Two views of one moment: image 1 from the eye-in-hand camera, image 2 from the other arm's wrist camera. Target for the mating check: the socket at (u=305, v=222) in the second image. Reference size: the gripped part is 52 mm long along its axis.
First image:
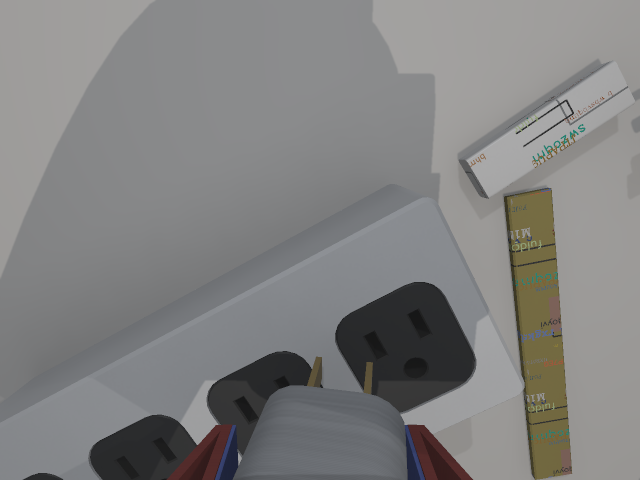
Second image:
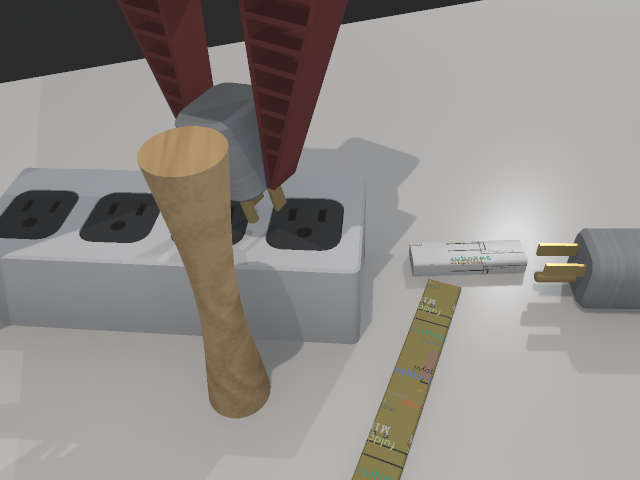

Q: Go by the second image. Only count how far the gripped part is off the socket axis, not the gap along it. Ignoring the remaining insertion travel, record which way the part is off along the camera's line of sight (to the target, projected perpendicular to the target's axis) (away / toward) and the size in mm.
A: Away, 5.2 mm
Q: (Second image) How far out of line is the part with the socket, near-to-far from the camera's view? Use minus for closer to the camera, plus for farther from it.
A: +5.2 mm
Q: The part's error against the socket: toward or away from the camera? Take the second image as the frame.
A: Away
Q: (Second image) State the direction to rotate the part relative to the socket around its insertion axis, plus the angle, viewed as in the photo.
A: counterclockwise, 29°
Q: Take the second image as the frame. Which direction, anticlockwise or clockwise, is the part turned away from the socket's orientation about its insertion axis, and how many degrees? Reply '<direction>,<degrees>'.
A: clockwise,29
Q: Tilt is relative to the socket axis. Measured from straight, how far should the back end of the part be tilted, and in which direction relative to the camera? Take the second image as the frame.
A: 2°, toward the camera
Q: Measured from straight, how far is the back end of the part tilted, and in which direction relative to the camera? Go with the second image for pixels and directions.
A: 2°, away from the camera
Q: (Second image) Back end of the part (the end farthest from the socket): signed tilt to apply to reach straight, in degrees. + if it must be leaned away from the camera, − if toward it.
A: -2°
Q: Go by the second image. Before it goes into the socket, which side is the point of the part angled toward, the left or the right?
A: It's angled toward the right.
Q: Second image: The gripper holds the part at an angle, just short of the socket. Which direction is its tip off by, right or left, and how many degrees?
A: Right, 11 degrees
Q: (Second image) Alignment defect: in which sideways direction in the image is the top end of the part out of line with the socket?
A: Left
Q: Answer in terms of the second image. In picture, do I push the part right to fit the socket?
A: Yes
